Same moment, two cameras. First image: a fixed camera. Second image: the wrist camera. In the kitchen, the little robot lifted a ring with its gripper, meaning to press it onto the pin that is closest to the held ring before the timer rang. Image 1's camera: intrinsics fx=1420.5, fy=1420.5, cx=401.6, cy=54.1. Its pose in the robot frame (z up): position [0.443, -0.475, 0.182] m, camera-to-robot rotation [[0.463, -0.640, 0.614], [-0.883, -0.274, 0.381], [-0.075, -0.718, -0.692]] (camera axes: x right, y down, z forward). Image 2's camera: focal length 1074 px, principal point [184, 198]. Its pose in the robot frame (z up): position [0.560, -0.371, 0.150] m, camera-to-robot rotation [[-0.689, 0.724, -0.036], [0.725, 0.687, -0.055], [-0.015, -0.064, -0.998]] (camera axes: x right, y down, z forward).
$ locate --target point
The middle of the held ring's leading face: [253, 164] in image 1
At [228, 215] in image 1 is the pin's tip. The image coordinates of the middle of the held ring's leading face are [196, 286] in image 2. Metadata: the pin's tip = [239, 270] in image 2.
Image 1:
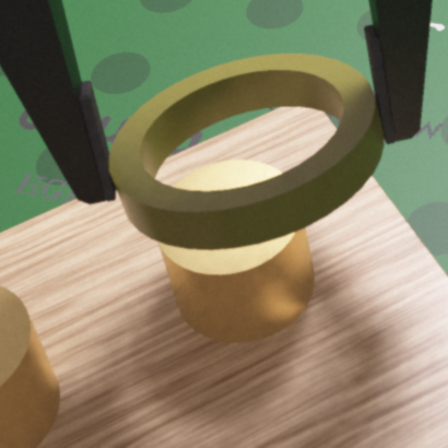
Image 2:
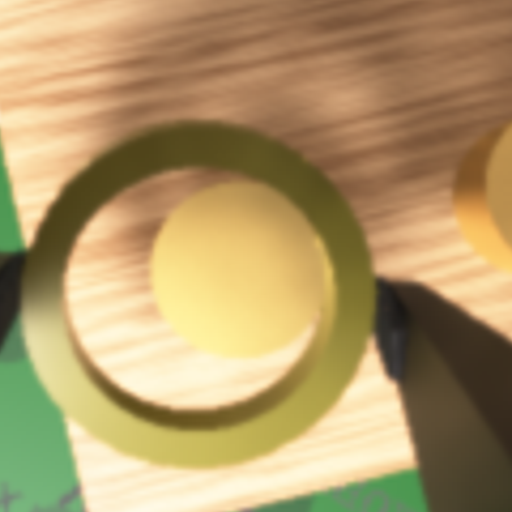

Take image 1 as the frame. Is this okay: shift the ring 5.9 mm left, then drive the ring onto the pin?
No. Tilt the ring's back end 3° right and 14° toward the camera, pivoting on its leading end. Then make that move, and push it straight on.
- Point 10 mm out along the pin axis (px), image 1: [218, 175]
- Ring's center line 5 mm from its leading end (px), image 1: [245, 140]
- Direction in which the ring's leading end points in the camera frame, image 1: [0.19, 0.84, 0.50]
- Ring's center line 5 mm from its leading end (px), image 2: [198, 297]
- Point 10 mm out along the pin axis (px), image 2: [242, 270]
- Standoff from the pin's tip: 8.0 mm
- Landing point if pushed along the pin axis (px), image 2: [196, 285]
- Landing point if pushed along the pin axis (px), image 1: [260, 196]

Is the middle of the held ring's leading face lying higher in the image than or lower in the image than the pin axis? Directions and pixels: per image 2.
Lower

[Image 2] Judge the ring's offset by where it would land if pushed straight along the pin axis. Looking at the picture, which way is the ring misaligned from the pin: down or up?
Down

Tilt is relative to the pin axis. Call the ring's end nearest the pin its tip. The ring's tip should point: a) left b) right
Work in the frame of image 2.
b

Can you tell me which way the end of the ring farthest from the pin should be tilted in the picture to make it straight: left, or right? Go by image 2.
Left
